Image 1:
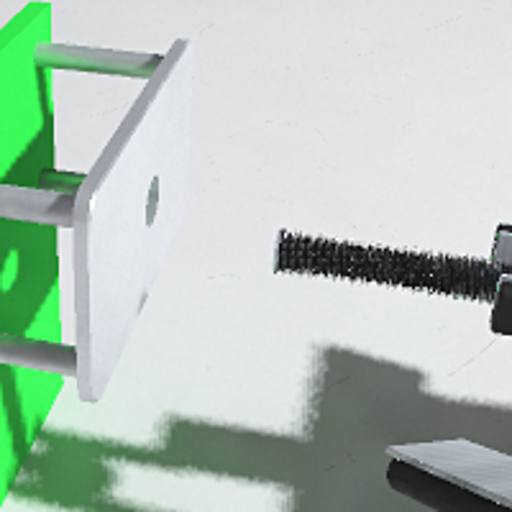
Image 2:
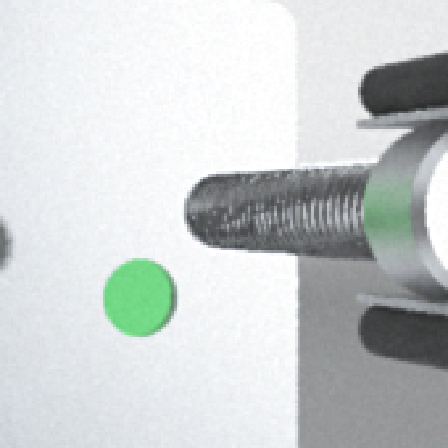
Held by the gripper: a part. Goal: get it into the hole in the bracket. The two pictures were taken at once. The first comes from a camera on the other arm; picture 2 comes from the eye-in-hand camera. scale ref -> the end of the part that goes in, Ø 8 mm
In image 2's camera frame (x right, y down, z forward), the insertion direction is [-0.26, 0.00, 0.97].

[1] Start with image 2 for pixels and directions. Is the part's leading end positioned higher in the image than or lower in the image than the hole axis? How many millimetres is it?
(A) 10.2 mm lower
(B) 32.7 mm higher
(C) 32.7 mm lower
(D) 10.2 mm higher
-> D

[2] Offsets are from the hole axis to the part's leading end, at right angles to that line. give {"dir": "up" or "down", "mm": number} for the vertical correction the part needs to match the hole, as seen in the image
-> {"dir": "down", "mm": 10.2}
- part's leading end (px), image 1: (276, 250)
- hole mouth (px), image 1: (152, 201)
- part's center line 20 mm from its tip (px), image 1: (397, 267)
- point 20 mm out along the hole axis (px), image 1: (265, 218)
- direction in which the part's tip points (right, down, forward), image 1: [-0.97, -0.14, 0.20]
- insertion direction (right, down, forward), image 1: [-0.97, -0.14, 0.20]
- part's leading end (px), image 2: (218, 210)
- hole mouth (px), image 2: (140, 297)
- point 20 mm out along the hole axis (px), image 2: (202, 309)
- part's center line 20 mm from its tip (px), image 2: (303, 210)
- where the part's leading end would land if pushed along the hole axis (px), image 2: (143, 210)
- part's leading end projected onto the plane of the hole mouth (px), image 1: (137, 229)

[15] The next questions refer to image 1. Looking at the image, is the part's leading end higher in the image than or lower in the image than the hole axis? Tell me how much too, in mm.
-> 5.1 mm lower

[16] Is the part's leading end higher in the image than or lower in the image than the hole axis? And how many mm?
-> 5.1 mm lower
